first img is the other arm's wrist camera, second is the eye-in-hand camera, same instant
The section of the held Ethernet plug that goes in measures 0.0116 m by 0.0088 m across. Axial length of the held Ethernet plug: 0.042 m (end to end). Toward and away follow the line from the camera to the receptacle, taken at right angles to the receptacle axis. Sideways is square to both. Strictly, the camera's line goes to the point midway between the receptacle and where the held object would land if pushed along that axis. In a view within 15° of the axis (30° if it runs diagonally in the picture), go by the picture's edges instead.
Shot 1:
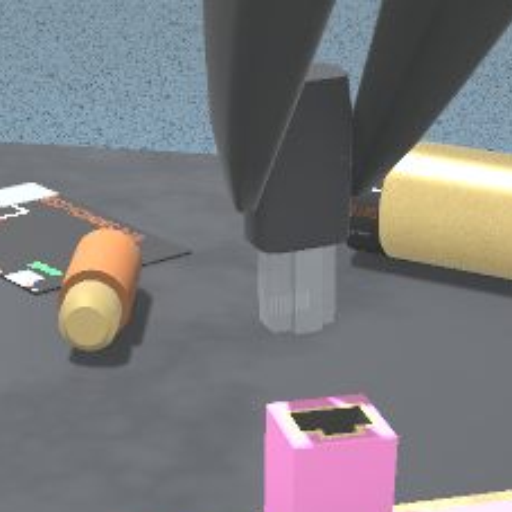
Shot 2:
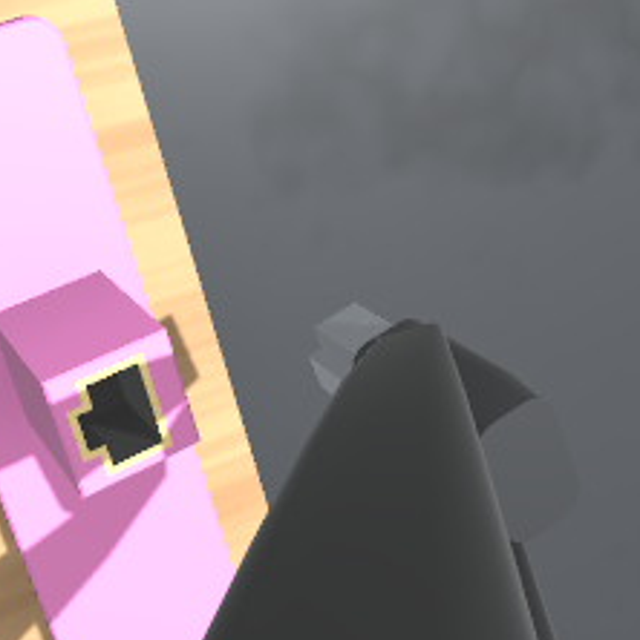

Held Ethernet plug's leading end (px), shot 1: (296, 321)
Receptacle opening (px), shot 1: (330, 418)
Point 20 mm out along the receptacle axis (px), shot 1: (335, 300)
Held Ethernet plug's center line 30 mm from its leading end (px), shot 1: (296, 150)
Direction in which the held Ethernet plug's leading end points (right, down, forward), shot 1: [0.02, 0.83, 0.56]
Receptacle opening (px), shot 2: (125, 414)
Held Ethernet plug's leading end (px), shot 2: (348, 349)
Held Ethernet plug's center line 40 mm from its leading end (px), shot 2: (517, 463)
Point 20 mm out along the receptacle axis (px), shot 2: (182, 479)
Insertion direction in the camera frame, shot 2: [-0.51, -0.20, 0.84]
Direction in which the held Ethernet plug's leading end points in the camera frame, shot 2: [-0.50, -0.18, 0.85]
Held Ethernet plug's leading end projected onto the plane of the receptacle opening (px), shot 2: (332, 338)
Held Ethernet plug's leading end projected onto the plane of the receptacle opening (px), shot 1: (295, 346)
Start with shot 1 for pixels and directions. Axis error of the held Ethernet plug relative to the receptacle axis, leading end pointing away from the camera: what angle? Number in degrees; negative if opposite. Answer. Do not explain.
1
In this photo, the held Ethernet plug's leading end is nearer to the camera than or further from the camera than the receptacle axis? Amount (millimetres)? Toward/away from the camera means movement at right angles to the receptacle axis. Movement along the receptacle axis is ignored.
Further, 29.0 mm
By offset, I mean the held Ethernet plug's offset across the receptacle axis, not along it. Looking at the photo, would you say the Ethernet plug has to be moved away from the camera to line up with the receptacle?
No
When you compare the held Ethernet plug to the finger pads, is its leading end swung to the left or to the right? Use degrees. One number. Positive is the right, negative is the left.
0
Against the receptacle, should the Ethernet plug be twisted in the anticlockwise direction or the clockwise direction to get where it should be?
clockwise
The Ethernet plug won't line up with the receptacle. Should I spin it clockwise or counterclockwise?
Spin it 7° clockwise.
